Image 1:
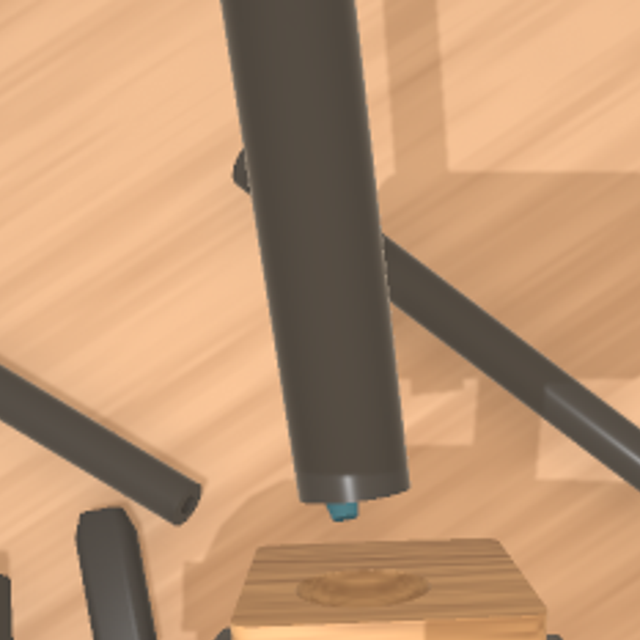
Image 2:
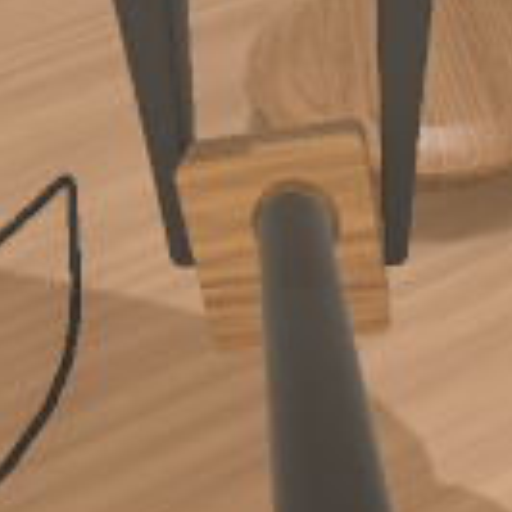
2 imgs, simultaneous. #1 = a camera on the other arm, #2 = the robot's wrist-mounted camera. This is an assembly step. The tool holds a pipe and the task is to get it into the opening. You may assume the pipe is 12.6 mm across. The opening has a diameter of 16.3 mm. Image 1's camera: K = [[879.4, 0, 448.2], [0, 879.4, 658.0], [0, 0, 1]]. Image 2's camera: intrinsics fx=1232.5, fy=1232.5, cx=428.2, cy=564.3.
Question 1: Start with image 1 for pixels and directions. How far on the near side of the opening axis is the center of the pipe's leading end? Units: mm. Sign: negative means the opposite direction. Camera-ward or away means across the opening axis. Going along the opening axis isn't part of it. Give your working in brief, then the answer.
Image 1: tip at [354, 492], opening at [363, 587]
Image 2: tip at [293, 228], opening at [296, 224]
Let g be the gap along the axis, d the offset away from image 1's camera, and s the offset to the right in image 1
s ≈ -0.5 mm
In image 1 it looks 10.6 mm out along the axis: 0.96 g + 0.28 d = 10.6
In image 2 it looks 0.8 mm out along the axis: 0.28 g + 0.9 d + 0.32 s = 0.8
Solving: g = 11.8 mm, d = -2.6 mm
Answer: +2.6
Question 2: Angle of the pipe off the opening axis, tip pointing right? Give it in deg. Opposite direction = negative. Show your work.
Tip at [354, 492]
30 mm back along its center line: [314, 194]
If it were straight, that would be at [341, 192]
The difference has a component of 27.4 px left
At about 10.04 px/mm, that's 27.4 / 10.04 = 2.7 mm
Its tail end leans asin(2.7 / 30) = 5° that way, so its tip points right
Answer: +5
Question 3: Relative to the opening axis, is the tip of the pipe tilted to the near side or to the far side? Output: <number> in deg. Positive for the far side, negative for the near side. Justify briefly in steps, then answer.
If it were straight, the pipe would be seen about 80° from end-on
It's seen about 81° from end-on
Its tail end leans 81 - 80 = 1° to the far side, so its tip points to the near side
Answer: -1
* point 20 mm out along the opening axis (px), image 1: [356, 415]
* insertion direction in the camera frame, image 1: [0.01, 0.93, 0.36]
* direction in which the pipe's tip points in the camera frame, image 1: [0.10, 0.93, 0.35]
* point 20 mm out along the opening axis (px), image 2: [290, 258]
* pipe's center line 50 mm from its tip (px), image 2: [307, 334]
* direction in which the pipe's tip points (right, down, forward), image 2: [-0.13, -0.53, 0.84]
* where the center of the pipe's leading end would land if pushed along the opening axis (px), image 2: [296, 209]
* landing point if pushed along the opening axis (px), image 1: [359, 593]
